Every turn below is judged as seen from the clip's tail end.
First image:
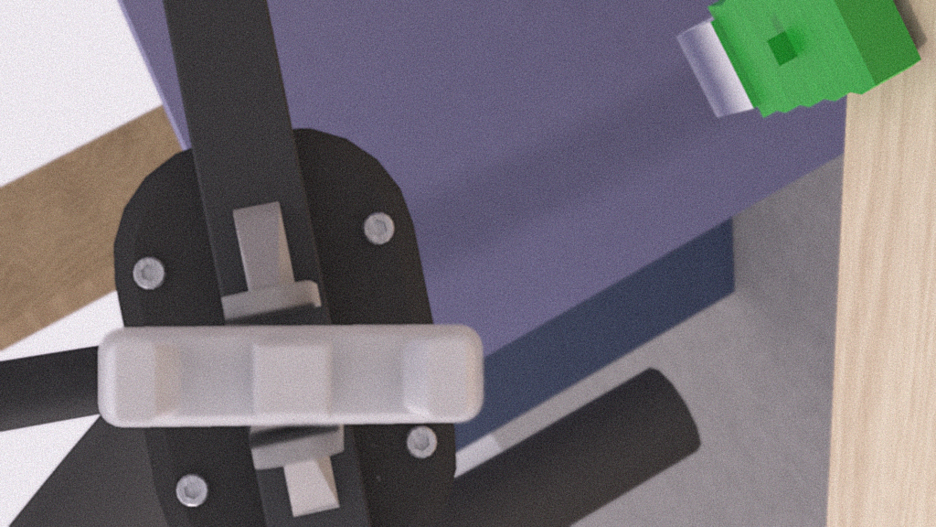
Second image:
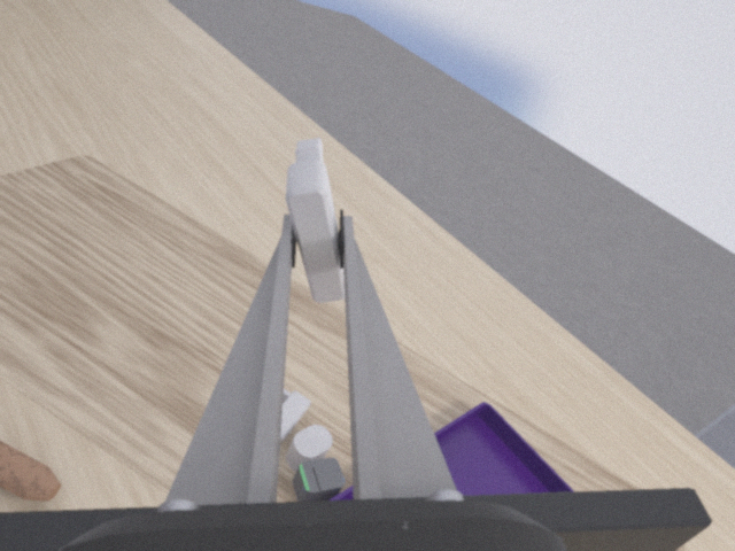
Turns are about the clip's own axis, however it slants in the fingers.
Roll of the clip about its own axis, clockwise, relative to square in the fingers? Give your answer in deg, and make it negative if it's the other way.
-11

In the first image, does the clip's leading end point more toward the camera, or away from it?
toward

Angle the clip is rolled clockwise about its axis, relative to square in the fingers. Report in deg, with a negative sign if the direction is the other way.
-11

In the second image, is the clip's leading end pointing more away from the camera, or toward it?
away
